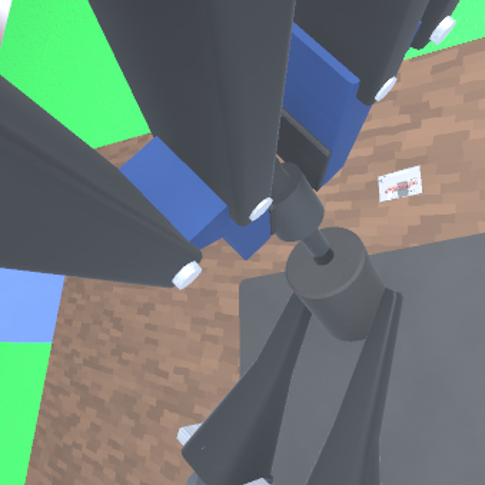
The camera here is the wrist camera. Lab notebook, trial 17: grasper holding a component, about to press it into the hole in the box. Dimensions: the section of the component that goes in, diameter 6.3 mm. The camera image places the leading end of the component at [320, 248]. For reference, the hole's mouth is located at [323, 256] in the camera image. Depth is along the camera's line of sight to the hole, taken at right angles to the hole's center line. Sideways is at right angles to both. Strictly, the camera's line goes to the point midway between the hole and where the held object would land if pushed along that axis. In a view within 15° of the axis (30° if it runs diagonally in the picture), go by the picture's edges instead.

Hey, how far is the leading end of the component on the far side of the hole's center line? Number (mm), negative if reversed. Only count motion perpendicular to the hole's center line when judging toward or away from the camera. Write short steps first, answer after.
Leading end at [320, 248], hole at [323, 256]
Gap along the axis ≈ 8.1 mm
Pushed straight in, it lands at [329, 263]
Its miss has a component of 8.8 px closer to the camera
Scale that way ≈ 2.4 px/mm
Offset = 8.8 / 2.4 = 3.7 mm
So: -3.7
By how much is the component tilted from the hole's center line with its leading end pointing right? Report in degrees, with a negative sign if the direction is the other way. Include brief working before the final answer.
Leading end at [320, 248]
30 mm back along its center line: [273, 184]
If it were straight, that would be at [278, 184]
The difference has a component of 3.6 px left
At about 3.84 px/mm, that's 3.6 / 3.84 = 0.9 mm
Its tail end leans asin(0.9 / 30) = 2° that way, so its leading end points right
So: 2
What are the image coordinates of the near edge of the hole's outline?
[328, 263]
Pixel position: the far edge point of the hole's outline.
[319, 249]
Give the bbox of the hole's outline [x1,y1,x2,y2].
[313, 247, 334, 265]
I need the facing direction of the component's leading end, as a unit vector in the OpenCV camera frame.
[0.47, 0.59, 0.66]
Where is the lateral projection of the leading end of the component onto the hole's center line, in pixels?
[314, 242]
